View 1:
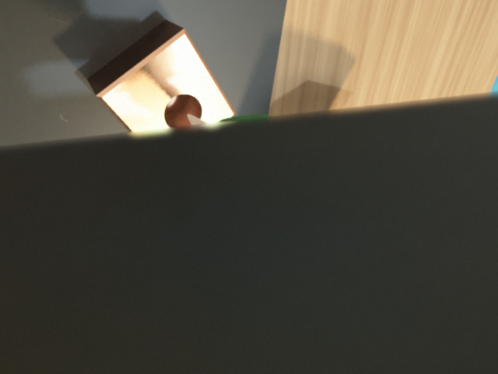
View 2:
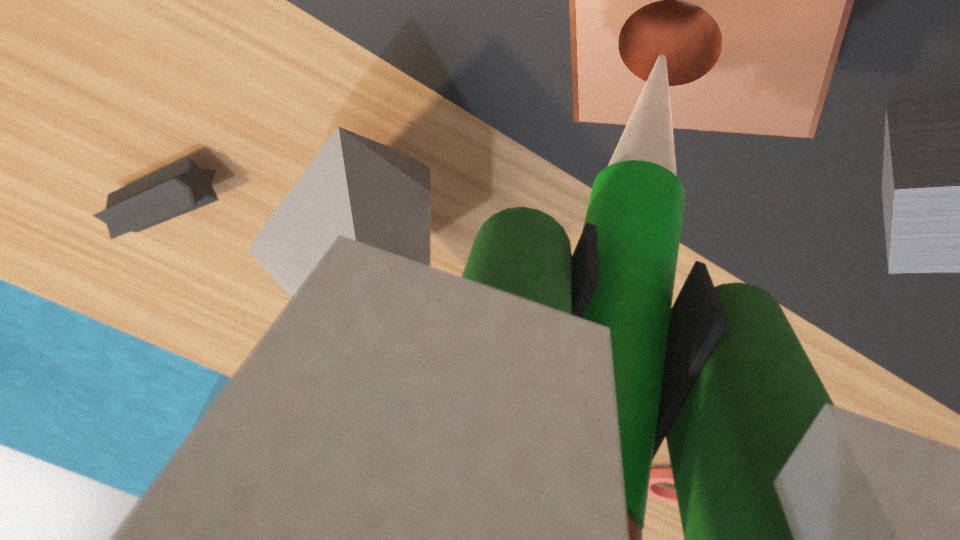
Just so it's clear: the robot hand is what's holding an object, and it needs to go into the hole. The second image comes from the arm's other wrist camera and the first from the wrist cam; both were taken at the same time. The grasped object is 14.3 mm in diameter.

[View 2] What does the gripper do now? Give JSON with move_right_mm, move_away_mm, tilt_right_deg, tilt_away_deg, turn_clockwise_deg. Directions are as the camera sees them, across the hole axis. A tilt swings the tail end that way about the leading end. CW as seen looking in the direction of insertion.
{"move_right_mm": 0.9, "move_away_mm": -1.3, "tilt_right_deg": 0, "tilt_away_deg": 0, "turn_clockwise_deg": 0}
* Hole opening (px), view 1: (183, 113)
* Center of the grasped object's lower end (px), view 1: (188, 115)
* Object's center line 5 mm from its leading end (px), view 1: (192, 119)
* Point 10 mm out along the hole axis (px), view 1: (191, 121)
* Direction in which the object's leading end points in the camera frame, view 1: [-0.48, -0.49, 0.72]
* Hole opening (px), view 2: (669, 45)
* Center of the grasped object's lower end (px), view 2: (662, 57)
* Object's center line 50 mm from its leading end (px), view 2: (624, 272)
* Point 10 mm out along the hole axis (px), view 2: (663, 79)
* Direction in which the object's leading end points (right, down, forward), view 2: [0.25, -0.78, 0.57]
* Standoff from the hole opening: 0.0022 m
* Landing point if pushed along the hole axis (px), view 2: (663, 50)
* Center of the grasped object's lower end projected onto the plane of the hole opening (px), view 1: (186, 113)
